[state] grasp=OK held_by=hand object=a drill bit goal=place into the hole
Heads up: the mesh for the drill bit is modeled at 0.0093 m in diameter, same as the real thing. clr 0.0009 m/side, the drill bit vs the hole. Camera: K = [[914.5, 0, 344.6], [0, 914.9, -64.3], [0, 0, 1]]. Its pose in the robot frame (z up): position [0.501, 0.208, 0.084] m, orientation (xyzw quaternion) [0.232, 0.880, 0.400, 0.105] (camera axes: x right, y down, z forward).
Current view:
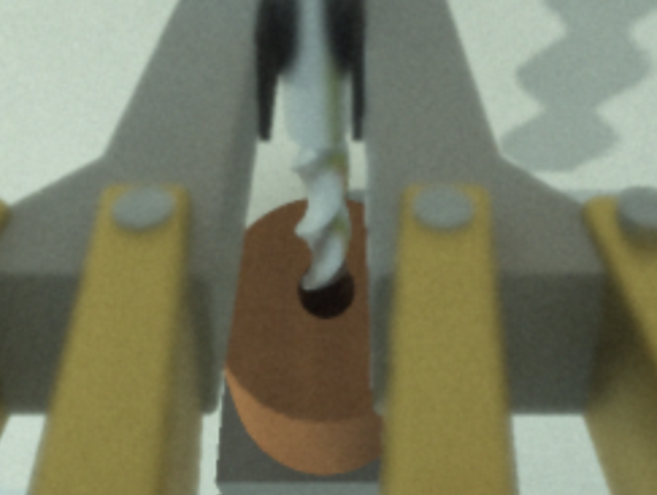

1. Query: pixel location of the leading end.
(324, 274)
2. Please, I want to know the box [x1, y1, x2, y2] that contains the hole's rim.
[297, 261, 355, 318]
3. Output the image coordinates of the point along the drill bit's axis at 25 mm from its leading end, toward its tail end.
(322, 217)
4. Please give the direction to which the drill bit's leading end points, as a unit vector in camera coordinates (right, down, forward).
[0.00, 0.66, 0.75]
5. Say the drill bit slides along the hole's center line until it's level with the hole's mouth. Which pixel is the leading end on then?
(325, 289)
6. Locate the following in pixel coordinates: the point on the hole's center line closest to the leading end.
(325, 274)
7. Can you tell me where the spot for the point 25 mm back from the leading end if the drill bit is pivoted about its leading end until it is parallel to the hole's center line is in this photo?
(322, 216)
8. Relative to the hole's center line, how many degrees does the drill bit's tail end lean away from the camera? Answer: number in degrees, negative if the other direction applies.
0.0
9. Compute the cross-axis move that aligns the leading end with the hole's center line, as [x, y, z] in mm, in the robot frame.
[-0.2, 0.1, 0.0]
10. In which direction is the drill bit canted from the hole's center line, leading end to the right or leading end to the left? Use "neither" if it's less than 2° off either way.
neither
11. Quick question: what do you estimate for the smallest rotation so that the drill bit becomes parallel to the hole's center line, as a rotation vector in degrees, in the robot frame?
[0, 0, 0]
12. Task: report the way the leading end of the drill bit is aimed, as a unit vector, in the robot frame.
[0.49, 0.87, 0.00]
